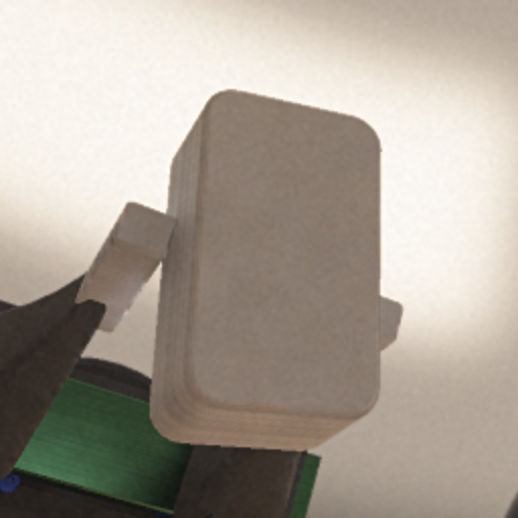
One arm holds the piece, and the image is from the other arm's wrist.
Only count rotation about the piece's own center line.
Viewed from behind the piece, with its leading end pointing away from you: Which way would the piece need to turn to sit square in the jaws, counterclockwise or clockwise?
counterclockwise

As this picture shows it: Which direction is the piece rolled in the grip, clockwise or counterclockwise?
counterclockwise

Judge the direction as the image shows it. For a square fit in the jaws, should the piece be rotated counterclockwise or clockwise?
clockwise

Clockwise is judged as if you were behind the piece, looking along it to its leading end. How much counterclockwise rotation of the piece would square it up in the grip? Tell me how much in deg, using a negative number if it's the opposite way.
+14
